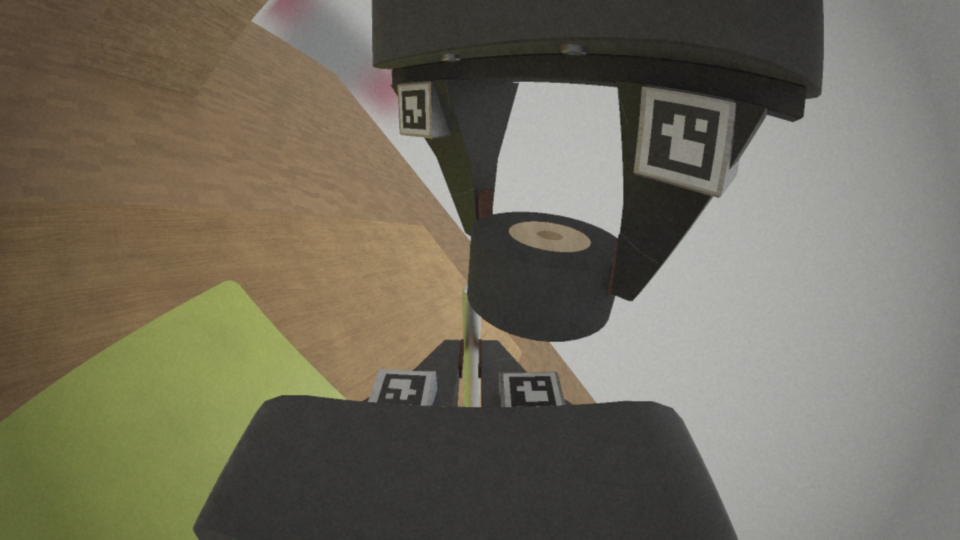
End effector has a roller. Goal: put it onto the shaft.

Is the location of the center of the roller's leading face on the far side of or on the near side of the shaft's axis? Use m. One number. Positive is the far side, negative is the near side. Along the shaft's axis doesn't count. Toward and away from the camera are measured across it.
-0.0179
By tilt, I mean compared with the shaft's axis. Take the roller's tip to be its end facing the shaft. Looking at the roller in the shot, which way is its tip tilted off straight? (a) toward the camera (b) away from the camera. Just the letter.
b
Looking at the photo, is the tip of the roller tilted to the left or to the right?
To the left.
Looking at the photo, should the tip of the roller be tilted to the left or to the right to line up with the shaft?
To the right.
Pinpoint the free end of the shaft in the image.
[471, 285]
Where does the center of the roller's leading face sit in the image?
[539, 299]
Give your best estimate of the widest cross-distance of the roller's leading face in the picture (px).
144
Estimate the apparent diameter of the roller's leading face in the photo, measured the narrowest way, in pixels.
73
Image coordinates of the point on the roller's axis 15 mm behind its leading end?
[546, 256]
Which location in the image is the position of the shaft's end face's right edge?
[476, 286]
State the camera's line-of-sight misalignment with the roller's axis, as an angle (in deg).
60
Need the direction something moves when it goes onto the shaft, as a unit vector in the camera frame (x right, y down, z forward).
[0.00, 0.94, 0.35]
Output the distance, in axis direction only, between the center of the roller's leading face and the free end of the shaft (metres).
0.0037
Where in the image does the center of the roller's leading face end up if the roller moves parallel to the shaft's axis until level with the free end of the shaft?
[538, 309]
